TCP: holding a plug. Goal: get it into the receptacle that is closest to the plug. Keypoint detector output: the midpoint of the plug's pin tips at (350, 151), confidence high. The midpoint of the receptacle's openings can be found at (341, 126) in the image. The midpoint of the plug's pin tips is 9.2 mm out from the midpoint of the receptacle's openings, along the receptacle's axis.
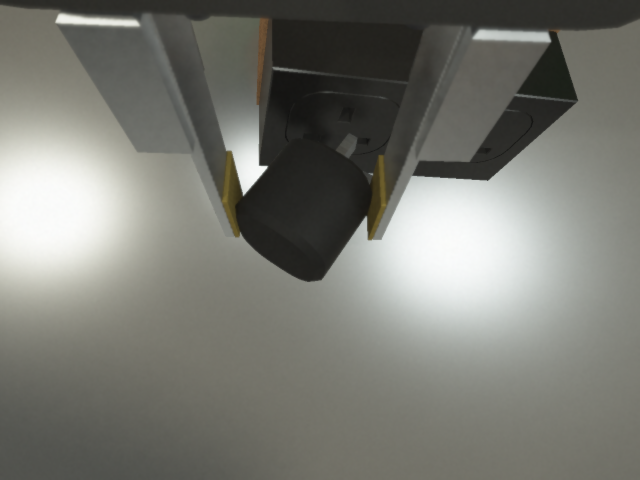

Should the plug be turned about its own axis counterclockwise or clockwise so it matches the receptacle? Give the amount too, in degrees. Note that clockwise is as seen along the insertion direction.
Clockwise, 9.1°
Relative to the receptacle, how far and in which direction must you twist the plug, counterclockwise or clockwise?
Twist it 9.1° clockwise.
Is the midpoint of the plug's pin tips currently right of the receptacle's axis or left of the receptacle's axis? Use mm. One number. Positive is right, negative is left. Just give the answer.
2.8
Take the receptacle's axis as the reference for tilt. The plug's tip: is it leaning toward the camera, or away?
away
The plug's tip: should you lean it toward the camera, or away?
toward
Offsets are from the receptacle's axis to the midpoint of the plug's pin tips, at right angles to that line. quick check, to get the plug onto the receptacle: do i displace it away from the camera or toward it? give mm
toward the camera, 4.8 mm
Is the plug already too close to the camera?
No
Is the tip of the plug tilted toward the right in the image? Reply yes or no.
yes
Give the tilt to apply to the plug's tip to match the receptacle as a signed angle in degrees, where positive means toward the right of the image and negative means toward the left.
-35.4°
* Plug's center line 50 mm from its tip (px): (281, 242)
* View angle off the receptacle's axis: 54.5°
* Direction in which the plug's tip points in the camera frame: [0.55, -0.76, 0.35]
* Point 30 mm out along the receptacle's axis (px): (346, 190)
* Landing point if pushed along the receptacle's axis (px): (349, 132)
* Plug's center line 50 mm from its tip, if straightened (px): (360, 264)
